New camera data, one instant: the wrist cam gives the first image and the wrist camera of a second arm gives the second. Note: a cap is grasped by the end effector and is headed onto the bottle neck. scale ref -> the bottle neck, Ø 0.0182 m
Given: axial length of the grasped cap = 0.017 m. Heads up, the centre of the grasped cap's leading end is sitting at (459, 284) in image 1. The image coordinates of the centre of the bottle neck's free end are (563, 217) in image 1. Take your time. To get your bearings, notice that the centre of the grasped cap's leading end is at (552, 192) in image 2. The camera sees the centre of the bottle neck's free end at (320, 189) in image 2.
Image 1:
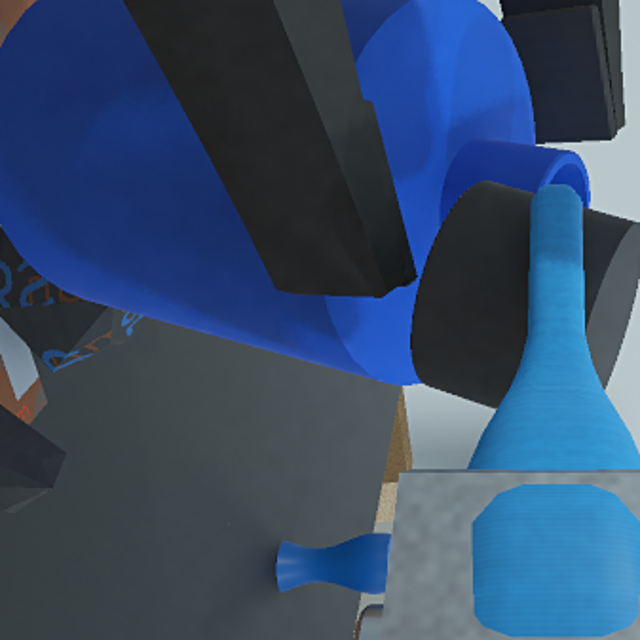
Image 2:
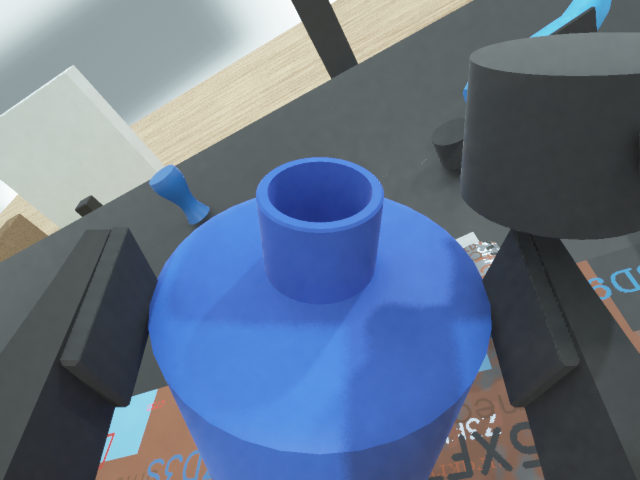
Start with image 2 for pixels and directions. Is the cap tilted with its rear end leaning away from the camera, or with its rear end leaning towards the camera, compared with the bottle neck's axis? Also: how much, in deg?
Away, 7°

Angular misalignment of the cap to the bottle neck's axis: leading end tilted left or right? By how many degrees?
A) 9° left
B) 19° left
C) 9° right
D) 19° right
C

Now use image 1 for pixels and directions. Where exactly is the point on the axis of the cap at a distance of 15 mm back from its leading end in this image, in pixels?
(588, 323)

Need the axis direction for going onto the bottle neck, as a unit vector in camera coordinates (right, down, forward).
[-0.90, -0.20, 0.40]

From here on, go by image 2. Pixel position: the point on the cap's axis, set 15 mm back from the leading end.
(578, 72)

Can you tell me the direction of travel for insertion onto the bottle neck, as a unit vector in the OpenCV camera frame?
[0.00, 0.75, 0.67]

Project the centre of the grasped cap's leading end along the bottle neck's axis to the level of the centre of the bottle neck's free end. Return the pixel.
(546, 206)

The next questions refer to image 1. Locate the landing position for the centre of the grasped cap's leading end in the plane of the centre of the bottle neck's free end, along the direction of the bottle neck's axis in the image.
(441, 280)
